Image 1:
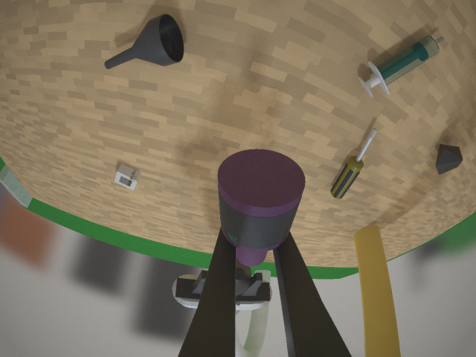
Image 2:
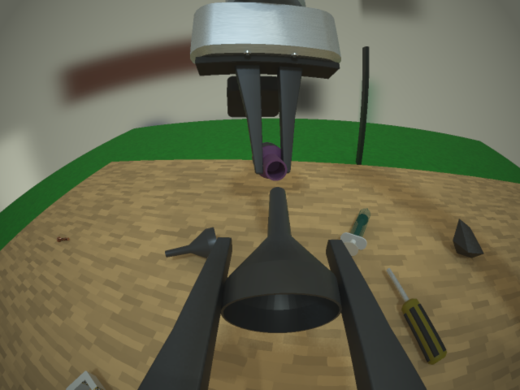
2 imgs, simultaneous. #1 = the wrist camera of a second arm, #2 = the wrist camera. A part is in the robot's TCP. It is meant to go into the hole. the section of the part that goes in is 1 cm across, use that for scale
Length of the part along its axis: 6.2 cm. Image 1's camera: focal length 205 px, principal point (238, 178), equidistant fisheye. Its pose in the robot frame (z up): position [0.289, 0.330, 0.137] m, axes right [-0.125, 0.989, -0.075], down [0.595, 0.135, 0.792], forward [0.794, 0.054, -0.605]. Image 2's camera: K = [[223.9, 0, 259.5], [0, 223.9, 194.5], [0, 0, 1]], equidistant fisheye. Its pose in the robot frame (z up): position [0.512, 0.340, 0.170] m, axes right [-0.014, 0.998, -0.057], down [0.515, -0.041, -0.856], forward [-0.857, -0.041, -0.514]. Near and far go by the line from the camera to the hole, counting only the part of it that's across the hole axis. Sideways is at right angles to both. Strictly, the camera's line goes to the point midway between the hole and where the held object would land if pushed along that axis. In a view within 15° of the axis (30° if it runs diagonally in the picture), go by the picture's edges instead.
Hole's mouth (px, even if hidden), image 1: (251, 252)
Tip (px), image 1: (238, 273)
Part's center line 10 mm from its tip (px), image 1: (236, 274)
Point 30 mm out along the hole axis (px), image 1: (247, 275)
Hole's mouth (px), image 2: (276, 170)
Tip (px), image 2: (277, 193)
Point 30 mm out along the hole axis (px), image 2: (285, 183)
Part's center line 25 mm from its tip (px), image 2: (279, 231)
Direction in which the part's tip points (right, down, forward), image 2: [0.03, -0.63, 0.77]
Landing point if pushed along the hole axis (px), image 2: (268, 175)
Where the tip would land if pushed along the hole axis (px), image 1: (240, 246)
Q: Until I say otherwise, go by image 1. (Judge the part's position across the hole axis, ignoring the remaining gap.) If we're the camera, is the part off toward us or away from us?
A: away from us
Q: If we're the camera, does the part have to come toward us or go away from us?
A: toward us
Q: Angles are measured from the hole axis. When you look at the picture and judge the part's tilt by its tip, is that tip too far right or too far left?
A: The tip is too far right.
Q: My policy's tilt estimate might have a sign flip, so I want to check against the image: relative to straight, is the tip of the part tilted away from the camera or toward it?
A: The tip is tilted toward the camera.
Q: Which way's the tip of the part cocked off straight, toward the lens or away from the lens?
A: Toward
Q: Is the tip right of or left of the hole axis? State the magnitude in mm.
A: 5.4 mm left
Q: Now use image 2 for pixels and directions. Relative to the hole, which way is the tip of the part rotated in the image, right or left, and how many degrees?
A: Right, 16 degrees
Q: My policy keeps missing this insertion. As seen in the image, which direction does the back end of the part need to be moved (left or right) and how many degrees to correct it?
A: Right, 16 degrees
